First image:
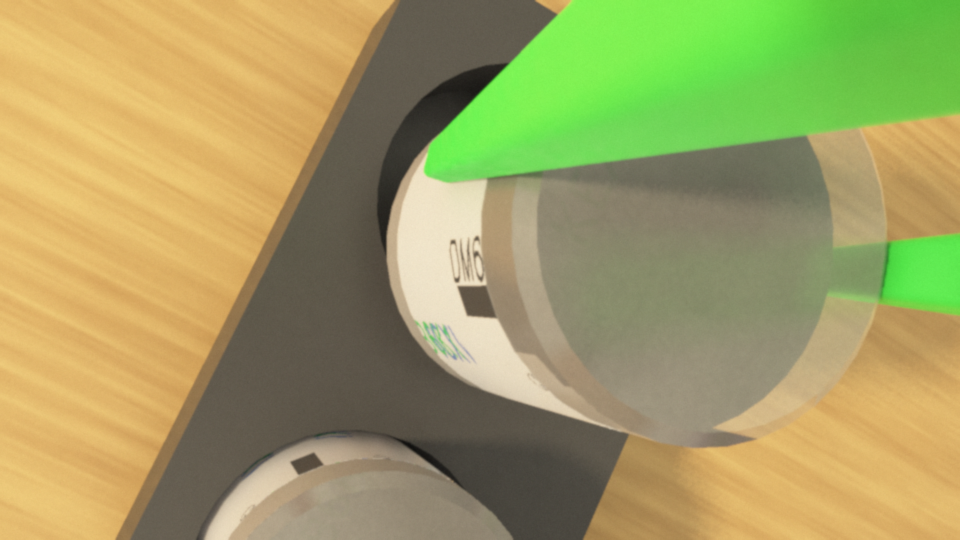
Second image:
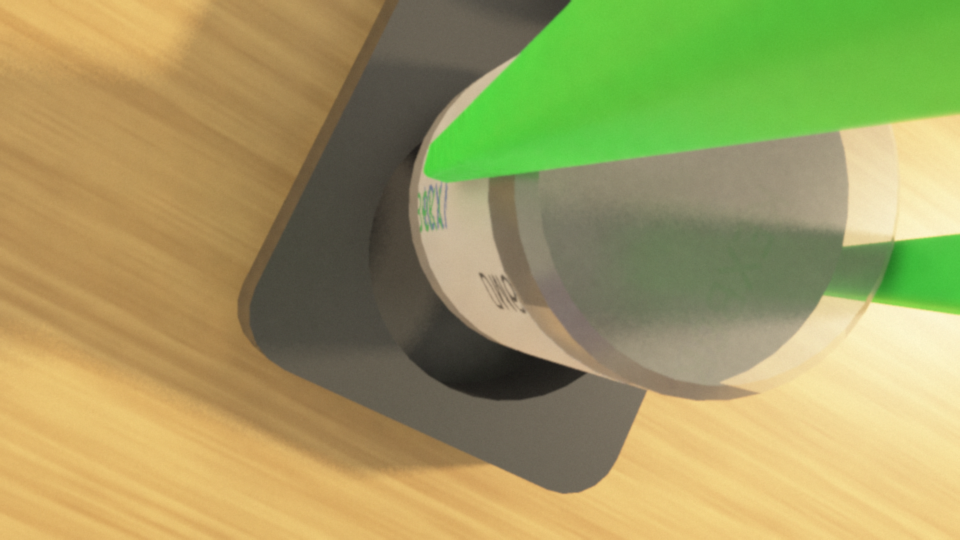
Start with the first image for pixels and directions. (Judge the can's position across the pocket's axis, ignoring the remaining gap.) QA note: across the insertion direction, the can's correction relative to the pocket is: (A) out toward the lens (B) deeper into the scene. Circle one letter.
B
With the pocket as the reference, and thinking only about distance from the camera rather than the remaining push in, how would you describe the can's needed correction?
Further from the camera
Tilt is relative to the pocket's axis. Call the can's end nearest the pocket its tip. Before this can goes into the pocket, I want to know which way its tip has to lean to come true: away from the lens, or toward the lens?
Away from the lens
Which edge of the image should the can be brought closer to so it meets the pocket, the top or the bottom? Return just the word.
top
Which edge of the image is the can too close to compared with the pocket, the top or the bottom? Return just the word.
bottom
